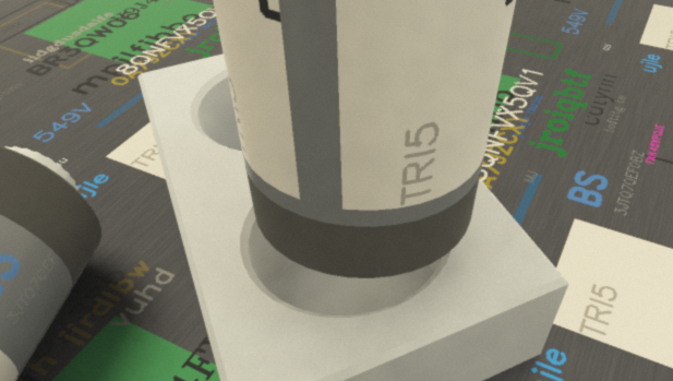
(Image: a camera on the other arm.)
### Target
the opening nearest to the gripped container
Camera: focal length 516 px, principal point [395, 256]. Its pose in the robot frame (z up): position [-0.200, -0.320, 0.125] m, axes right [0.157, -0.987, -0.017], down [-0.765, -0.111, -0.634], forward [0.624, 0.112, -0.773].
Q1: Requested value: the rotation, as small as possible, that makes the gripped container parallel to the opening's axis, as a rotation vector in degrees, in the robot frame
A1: [-3, -6, 0]
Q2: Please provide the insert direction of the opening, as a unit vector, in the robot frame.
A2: [0.00, 0.00, -1.00]
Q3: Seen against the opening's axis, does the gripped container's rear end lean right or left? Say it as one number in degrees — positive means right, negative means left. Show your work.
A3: Leading end at [364, 204]
30 mm back along its center line: [365, 101]
If it were straight, that would be at [355, 107]
The difference has a component of 10.3 px right
At about 4.48 px/mm, that's 10.3 / 4.48 = 2.3 mm
Its rear end leans asin(2.3 / 30) = 4° that way, so its leading end points left
Answer: 4
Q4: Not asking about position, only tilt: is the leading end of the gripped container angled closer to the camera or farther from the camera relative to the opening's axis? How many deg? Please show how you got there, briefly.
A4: If it were straight, the gripped container would be seen about 45° from end-on
It's seen about 50° from end-on
Its rear end leans 50 - 45 = 5° farther from the camera, so its leading end points closer to the camera
Answer: 5 degrees closer
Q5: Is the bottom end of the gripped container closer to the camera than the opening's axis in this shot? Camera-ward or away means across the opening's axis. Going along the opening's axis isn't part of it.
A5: yes
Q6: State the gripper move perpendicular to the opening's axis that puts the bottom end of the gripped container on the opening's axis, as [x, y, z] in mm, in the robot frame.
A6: [4.2, 6.9, 0.0]
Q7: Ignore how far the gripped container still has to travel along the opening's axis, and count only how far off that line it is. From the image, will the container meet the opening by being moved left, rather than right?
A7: Yes
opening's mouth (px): [347, 227]
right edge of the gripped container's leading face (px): [460, 199]
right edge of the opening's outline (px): [445, 217]
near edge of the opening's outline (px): [355, 310]
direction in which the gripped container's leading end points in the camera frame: [-0.05, 0.70, 0.71]
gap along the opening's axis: 14.8 mm
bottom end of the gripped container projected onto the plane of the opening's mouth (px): [367, 240]
